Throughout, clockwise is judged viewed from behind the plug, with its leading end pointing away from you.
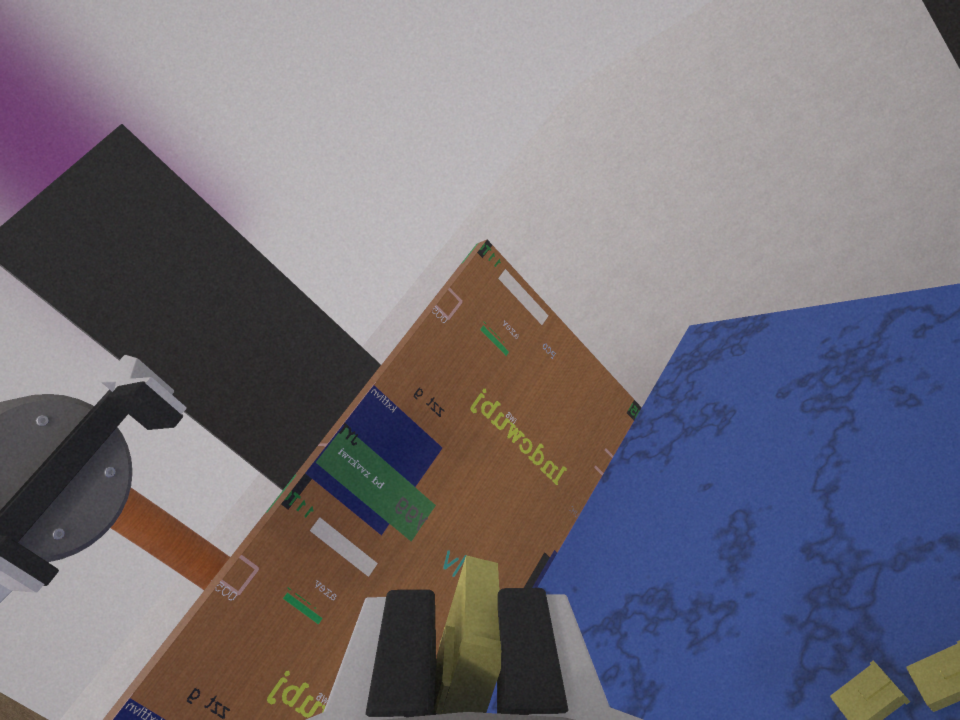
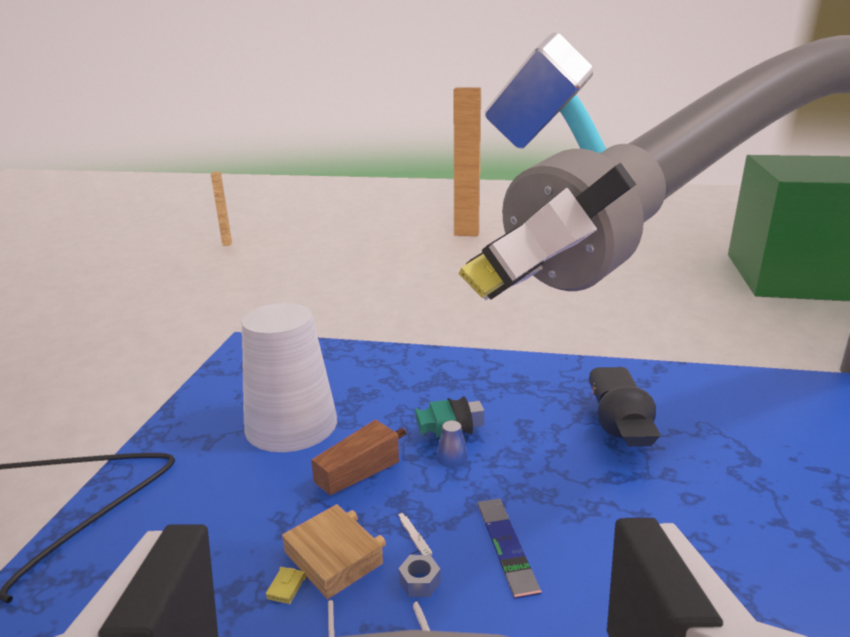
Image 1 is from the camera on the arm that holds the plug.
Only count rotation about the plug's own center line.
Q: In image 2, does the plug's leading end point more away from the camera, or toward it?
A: Toward
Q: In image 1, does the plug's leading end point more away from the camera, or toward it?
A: Away
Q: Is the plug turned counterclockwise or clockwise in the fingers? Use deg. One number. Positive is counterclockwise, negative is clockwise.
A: -15
